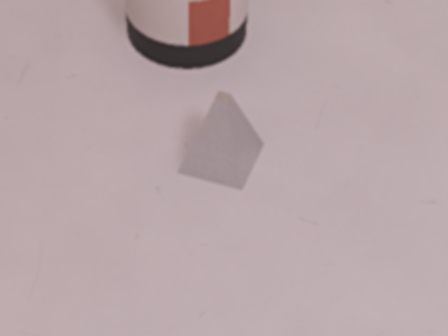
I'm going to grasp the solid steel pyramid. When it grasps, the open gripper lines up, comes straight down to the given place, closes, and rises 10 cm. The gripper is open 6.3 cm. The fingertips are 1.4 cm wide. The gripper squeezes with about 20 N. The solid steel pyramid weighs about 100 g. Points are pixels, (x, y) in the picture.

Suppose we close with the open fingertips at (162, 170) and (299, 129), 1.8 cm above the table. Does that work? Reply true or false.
false
